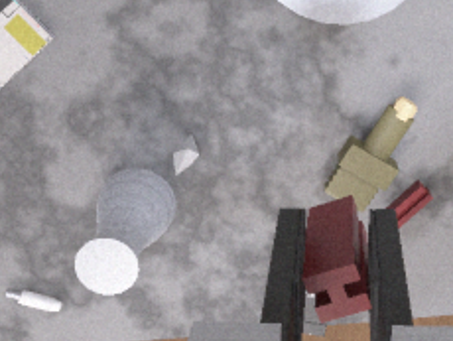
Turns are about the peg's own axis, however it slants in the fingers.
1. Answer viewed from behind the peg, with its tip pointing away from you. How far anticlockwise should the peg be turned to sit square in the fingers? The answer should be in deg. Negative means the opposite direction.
-20
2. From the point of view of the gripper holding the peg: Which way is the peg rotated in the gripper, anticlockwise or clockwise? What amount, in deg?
anticlockwise, 20°
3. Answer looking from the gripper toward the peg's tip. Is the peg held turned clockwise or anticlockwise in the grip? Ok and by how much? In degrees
anticlockwise, 20°
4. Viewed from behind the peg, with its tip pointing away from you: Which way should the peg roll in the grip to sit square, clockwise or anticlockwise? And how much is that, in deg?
clockwise, 20°
